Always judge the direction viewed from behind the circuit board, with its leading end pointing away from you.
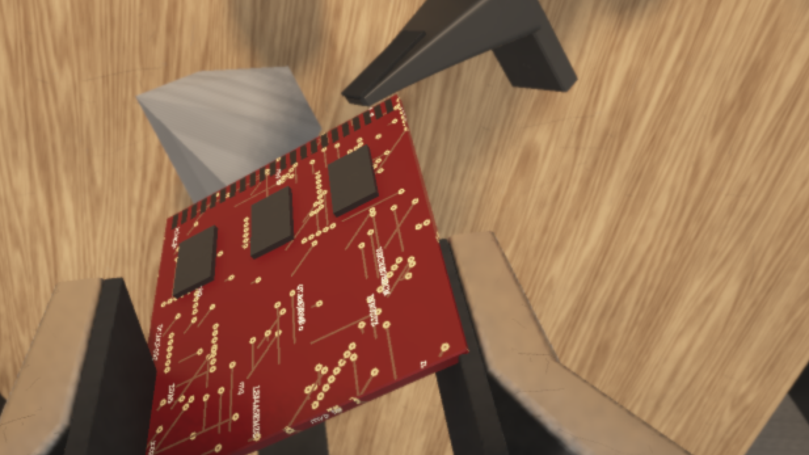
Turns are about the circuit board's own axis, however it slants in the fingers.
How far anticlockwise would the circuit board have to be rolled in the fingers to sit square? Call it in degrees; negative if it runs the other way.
-26.5
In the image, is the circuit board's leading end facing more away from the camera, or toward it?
away
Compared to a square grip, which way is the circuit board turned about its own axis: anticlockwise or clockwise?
anticlockwise
